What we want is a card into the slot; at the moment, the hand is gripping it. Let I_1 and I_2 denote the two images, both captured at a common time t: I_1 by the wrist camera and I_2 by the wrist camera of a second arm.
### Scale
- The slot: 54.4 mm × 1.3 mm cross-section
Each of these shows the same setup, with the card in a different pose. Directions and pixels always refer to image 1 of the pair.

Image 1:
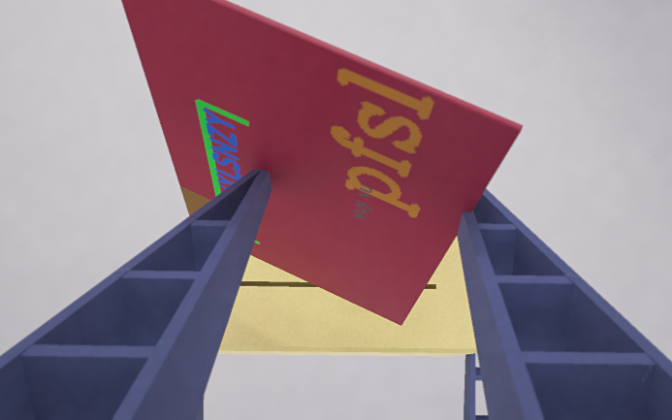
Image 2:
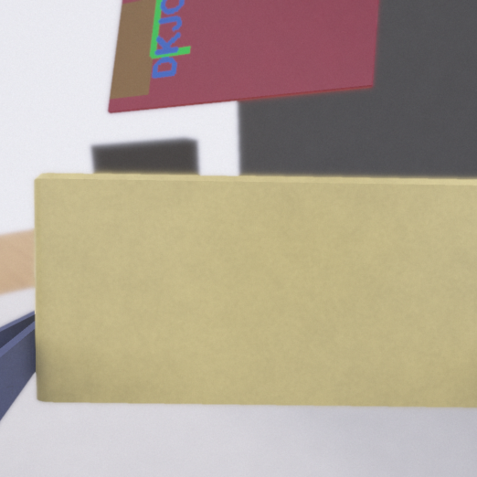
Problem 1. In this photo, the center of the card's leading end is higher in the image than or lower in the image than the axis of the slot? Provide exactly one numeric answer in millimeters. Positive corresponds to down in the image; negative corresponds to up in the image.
0

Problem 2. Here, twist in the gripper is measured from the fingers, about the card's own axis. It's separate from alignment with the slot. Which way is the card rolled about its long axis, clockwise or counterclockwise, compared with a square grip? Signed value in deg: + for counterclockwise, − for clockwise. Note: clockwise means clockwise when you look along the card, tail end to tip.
-22

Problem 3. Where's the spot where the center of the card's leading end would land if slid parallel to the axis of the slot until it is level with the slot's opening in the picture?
x=299, y=283

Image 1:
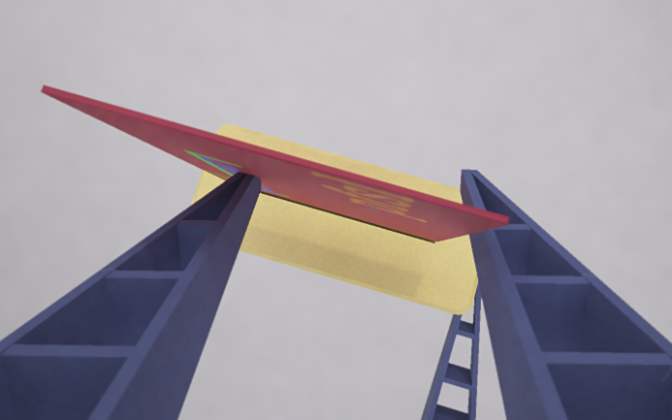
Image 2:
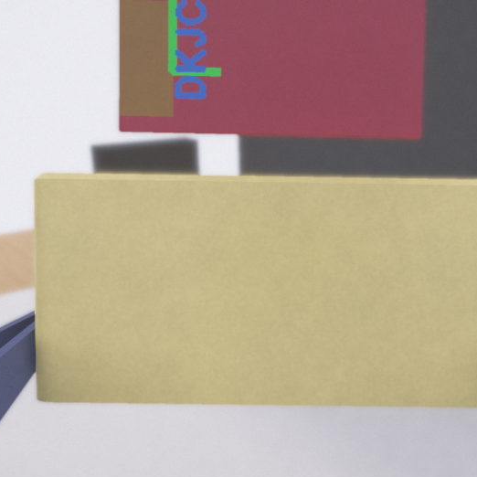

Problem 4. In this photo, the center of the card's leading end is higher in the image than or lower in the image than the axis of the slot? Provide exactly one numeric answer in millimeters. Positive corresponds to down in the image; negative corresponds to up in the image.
0

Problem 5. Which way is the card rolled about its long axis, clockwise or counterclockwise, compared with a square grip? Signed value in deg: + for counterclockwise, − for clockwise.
-15

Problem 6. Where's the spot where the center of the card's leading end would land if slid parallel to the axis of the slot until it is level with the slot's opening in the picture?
x=333, y=211

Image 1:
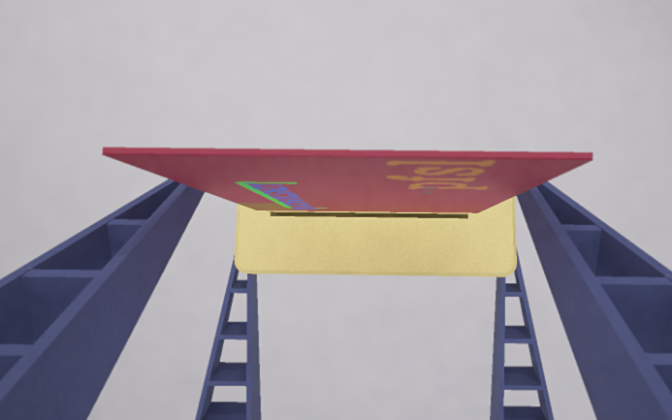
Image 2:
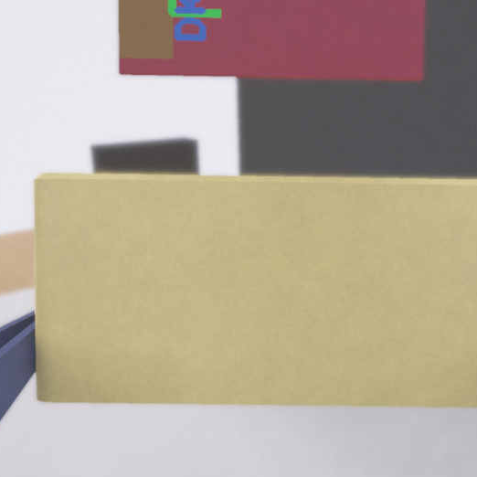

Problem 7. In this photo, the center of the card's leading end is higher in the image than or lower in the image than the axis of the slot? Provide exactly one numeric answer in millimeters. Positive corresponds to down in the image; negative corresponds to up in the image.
0

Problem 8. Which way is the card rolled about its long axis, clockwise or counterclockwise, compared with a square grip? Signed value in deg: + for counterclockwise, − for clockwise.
0

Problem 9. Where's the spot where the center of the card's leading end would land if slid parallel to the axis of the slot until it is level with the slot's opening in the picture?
x=369, y=215

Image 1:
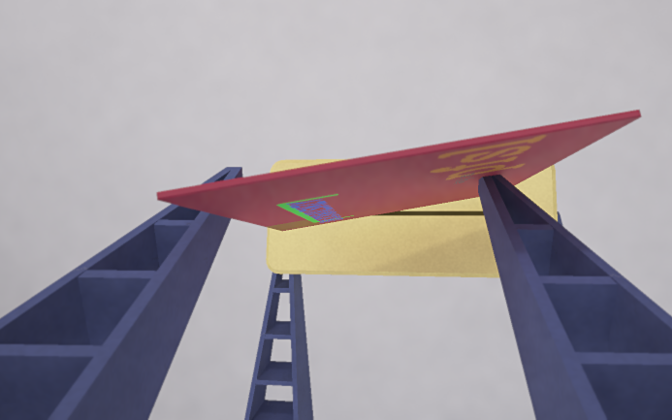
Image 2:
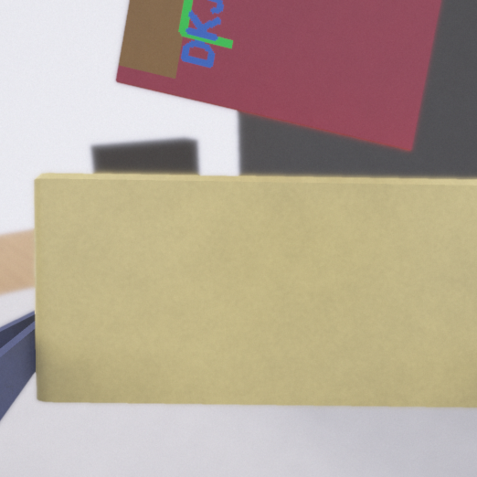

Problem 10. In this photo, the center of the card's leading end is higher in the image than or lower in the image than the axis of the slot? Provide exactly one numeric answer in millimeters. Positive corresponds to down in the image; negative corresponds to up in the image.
0

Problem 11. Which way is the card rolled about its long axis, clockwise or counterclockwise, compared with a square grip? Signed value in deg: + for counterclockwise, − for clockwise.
+10

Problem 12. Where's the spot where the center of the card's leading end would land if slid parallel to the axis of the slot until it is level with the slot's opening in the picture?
x=399, y=213

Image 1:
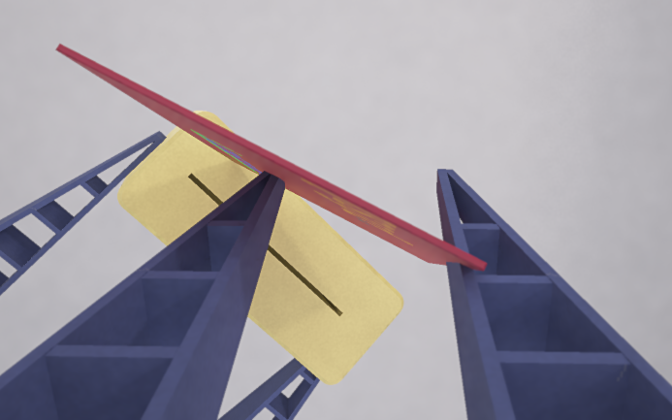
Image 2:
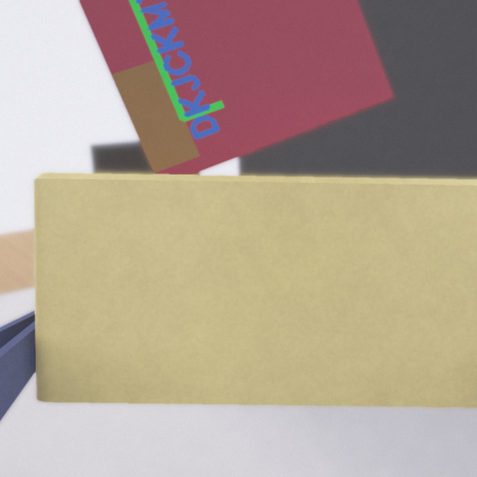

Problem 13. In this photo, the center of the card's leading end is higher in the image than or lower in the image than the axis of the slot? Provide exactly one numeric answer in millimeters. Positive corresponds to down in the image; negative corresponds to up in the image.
-11

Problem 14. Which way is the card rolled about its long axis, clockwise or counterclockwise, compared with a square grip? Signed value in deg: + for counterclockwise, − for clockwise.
-26

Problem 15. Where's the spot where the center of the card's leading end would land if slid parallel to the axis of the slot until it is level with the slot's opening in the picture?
x=319, y=203

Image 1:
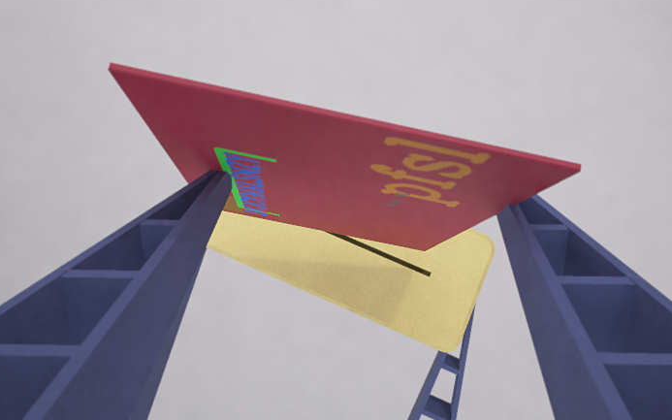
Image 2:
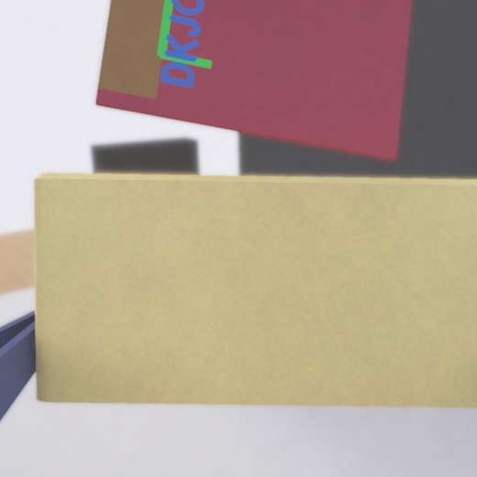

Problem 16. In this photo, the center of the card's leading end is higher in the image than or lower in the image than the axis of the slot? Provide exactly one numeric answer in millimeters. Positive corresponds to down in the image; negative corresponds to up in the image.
-1

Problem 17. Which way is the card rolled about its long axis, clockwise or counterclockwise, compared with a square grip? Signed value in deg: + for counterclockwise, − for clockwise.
-9

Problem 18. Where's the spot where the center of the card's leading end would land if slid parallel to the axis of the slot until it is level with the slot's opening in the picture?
x=320, y=229
